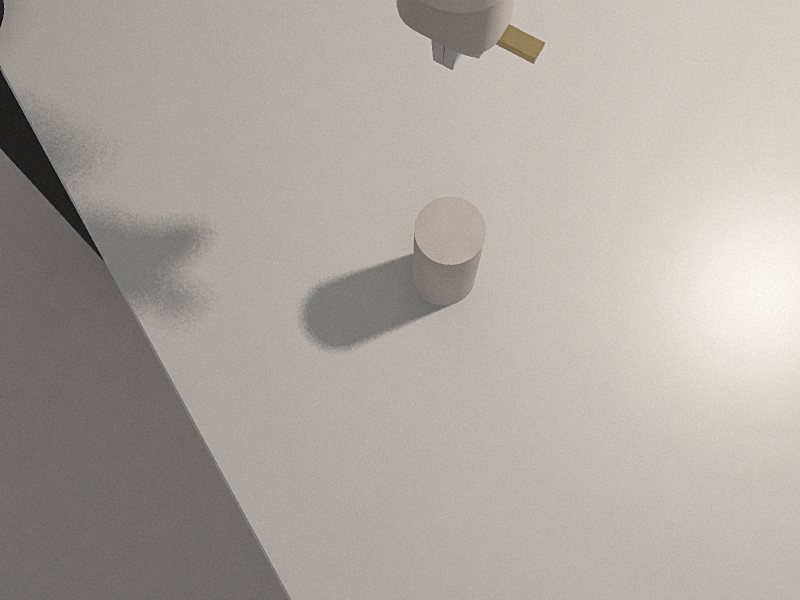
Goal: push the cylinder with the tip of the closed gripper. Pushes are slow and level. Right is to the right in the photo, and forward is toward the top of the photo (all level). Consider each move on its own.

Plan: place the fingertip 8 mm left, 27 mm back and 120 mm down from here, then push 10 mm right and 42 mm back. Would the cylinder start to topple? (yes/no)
yes

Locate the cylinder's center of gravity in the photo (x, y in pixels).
(446, 254)

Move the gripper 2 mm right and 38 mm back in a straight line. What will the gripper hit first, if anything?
Nothing

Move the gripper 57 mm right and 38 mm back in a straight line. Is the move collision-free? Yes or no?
Yes
